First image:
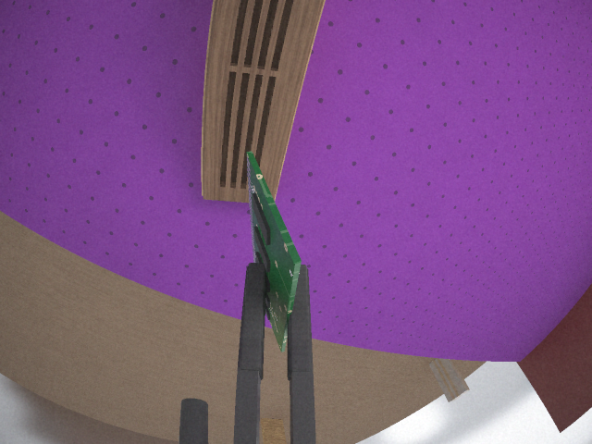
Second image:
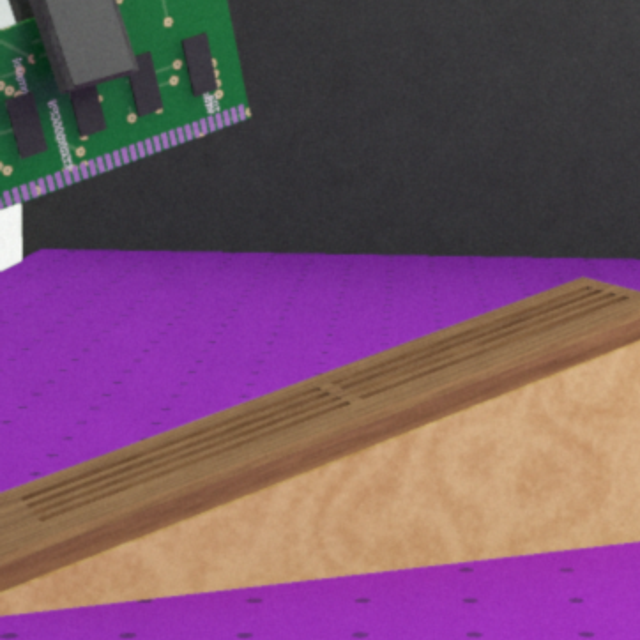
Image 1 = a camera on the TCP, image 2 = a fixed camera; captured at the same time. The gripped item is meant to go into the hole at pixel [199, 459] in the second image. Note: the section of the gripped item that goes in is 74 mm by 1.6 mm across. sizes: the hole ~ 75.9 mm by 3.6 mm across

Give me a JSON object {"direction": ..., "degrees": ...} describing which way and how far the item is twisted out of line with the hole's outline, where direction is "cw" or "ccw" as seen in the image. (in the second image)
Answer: {"direction": "ccw", "degrees": 8.5}
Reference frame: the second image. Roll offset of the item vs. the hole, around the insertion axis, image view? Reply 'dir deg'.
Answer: ccw 8.5
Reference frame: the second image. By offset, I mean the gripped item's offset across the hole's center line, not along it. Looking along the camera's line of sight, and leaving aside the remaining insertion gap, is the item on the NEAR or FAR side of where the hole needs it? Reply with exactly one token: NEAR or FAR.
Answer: FAR
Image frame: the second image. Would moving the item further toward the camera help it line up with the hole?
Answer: Yes
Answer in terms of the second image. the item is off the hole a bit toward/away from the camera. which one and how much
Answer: away, 3.4 mm
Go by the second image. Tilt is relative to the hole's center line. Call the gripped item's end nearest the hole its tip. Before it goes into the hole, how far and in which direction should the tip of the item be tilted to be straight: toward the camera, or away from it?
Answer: 15.1° toward the camera
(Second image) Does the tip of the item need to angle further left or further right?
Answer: Further right
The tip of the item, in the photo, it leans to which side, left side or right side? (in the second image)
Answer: left
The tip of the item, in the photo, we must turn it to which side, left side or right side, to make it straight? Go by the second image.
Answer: right
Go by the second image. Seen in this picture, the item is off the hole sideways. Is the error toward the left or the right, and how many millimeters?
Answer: Toward the left, 1.0 mm
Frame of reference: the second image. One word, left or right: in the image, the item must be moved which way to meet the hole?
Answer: right
